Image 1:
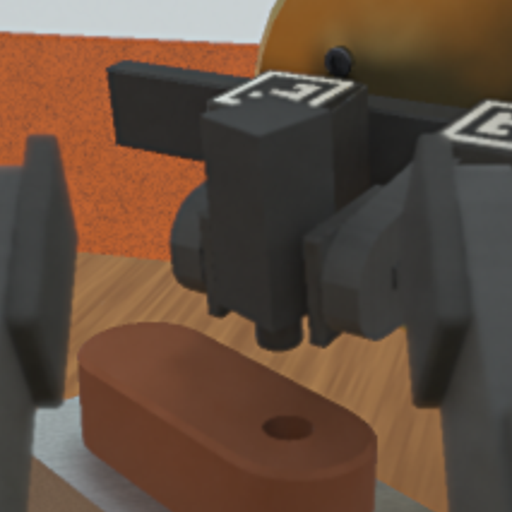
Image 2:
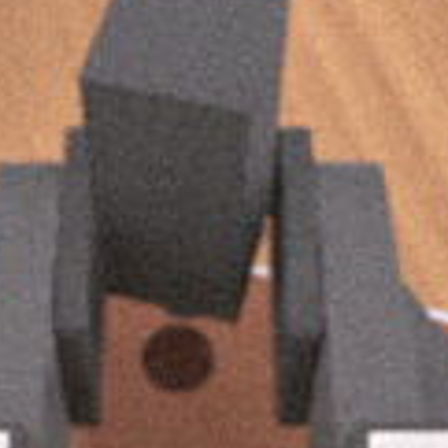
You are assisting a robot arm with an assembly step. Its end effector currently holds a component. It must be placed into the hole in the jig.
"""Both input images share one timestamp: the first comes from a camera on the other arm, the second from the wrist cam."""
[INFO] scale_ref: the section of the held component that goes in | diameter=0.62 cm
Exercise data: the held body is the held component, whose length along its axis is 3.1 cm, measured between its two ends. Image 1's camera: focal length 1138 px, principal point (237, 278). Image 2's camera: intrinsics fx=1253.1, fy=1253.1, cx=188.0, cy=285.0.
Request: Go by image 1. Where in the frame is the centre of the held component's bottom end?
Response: (279, 340)
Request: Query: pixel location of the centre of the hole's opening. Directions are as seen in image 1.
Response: (288, 427)
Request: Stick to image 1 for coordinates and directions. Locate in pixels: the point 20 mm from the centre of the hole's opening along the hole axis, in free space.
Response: (291, 287)
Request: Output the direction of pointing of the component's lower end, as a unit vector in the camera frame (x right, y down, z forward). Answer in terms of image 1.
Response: [0.07, 0.89, 0.46]
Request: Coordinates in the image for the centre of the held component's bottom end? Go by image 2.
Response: (187, 289)
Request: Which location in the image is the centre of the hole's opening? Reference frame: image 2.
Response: (178, 358)
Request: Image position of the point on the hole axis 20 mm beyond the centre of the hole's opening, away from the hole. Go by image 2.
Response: (176, 264)
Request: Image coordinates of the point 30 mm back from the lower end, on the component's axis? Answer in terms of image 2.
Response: (187, 36)
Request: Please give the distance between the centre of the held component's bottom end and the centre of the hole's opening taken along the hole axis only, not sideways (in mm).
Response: 12.9 mm
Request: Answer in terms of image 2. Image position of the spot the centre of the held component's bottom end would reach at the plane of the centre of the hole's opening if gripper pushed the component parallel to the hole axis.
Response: (187, 347)
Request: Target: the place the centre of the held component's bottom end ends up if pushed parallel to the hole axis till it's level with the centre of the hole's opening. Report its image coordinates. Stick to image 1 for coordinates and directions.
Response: (278, 428)
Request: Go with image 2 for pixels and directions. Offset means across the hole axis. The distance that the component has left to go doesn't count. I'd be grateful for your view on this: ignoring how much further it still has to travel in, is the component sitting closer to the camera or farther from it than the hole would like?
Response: farther
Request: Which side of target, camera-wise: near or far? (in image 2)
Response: Far.
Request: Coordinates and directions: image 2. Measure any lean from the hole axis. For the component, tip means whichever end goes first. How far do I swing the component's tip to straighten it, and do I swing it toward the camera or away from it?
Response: 7°, away from the camera
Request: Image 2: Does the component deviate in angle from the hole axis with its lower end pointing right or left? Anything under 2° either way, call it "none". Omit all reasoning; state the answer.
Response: none
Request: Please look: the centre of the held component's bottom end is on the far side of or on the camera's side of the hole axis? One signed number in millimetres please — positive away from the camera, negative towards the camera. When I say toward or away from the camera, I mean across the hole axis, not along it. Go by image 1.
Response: -0.4
